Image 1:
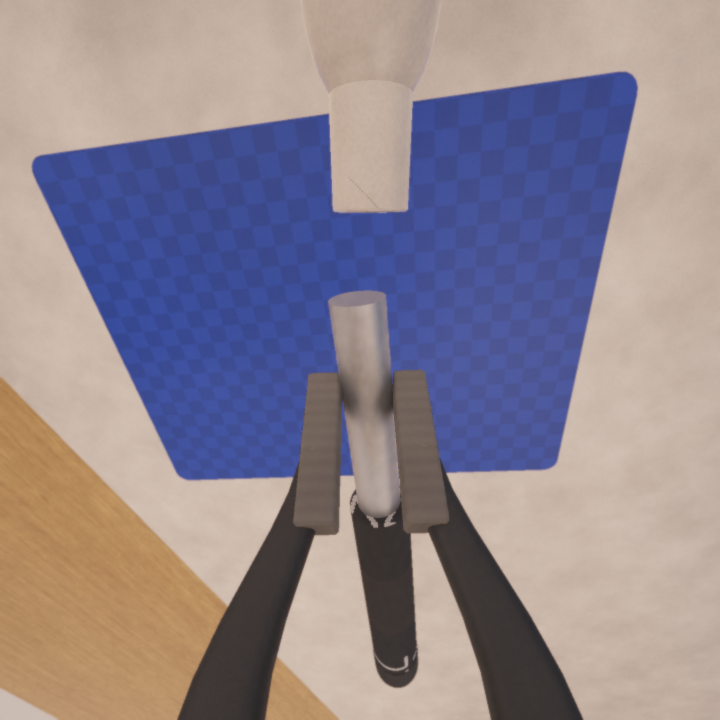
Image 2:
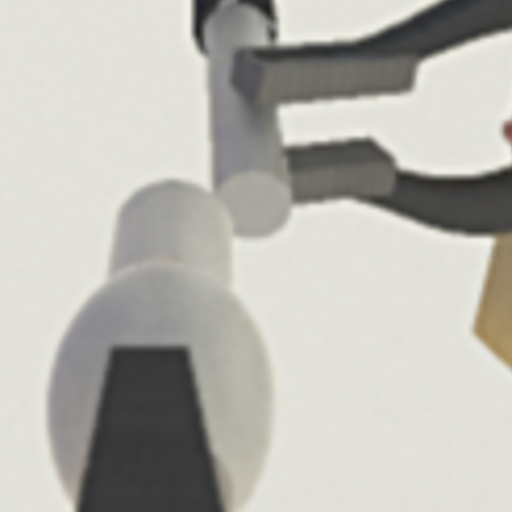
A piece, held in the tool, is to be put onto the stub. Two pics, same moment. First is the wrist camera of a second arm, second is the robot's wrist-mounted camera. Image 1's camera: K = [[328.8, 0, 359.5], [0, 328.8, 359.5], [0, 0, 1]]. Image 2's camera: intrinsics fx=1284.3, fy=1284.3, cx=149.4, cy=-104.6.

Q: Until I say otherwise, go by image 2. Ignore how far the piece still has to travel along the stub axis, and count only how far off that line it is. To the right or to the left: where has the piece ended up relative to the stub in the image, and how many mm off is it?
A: To the left, 10.6 mm
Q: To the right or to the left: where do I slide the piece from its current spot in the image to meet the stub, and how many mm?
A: To the right, 10.6 mm
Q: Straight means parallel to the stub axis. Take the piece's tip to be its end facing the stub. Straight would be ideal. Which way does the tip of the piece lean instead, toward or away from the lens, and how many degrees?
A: Away from the lens, 5.9°
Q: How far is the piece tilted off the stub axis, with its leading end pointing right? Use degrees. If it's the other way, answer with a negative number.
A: 1.7
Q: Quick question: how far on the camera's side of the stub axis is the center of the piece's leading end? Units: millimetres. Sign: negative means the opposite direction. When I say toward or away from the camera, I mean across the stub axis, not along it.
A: 6.3
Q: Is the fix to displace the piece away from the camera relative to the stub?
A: Yes
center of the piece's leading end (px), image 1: (370, 211)
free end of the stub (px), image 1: (356, 298)
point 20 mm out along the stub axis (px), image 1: (344, 180)
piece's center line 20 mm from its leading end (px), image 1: (370, 90)
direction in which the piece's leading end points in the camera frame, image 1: [0.01, 0.92, 0.38]
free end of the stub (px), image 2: (252, 206)
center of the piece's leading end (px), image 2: (173, 233)
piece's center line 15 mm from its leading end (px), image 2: (168, 299)
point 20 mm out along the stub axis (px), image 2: (261, 299)
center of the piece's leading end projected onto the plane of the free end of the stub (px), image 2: (173, 169)
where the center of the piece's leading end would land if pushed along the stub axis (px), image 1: (376, 282)
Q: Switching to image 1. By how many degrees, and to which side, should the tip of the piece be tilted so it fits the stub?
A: 5.4° to the right
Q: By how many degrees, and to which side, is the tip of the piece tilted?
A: 5.4° to the left
